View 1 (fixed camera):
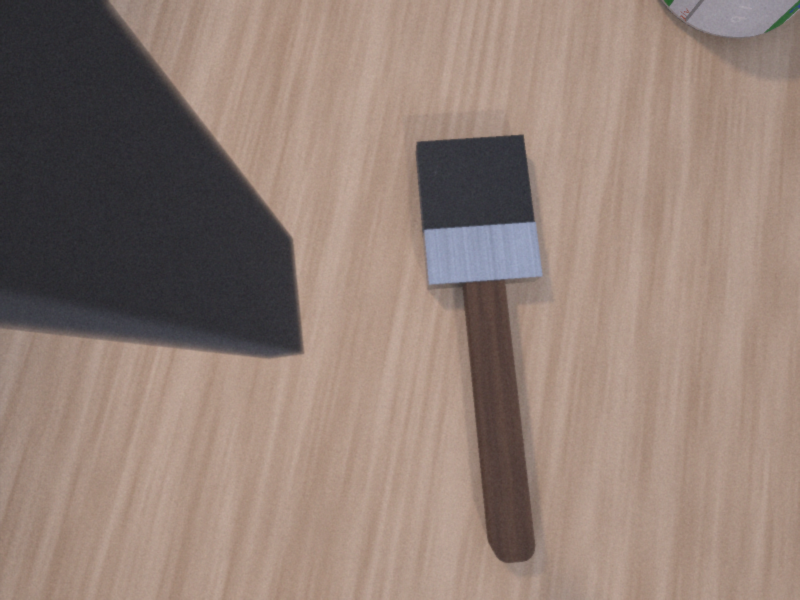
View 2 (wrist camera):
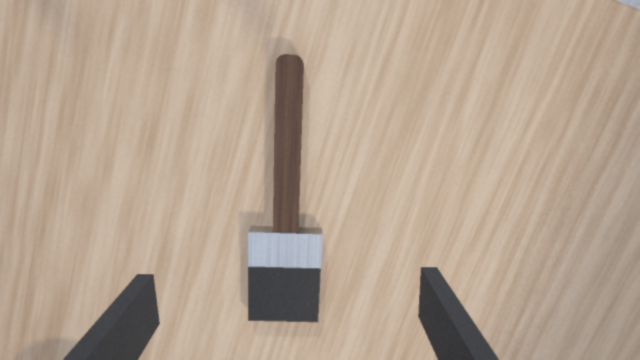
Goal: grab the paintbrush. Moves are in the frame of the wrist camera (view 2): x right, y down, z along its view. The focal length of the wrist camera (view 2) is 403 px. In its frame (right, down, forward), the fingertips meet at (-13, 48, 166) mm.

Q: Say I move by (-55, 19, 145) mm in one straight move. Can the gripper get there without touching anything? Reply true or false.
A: false
